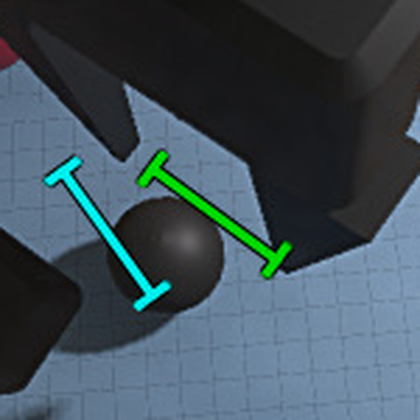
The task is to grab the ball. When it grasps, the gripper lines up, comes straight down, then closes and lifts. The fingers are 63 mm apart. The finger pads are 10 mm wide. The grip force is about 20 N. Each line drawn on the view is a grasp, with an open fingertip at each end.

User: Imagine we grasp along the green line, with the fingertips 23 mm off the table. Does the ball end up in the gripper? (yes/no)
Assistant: no
